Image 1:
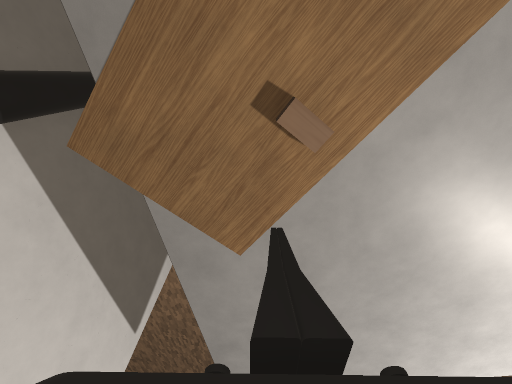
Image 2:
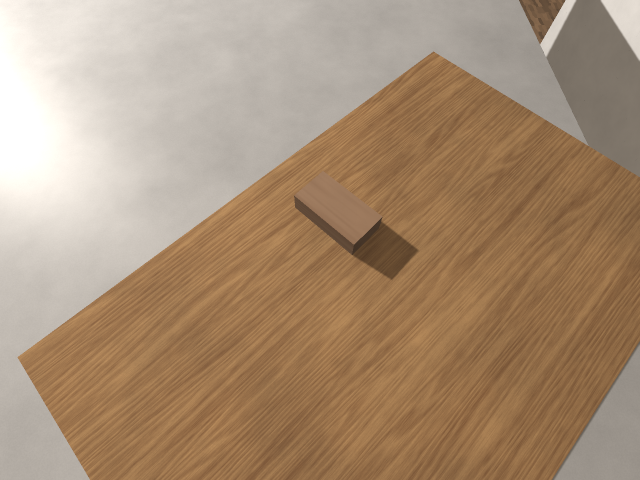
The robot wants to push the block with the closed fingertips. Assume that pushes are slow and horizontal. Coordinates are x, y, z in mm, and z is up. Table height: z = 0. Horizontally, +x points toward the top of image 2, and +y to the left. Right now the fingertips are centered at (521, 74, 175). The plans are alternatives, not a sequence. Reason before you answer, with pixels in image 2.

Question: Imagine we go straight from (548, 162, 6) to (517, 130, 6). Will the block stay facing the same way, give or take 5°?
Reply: Center of mass: (337, 211)
Path: (277, 165) to (319, 199)
The line of the push goes through the center of mass.
That leaves almost no lever to turn it.
Answer: Yes

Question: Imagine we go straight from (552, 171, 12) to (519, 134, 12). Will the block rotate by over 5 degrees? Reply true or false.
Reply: Center of mass: (337, 211)
Path: (265, 156) to (313, 192)
Looking along the push, its line passes 1 mm right of the center of mass.
That leaves almost no lever to turn it.
Answer: false
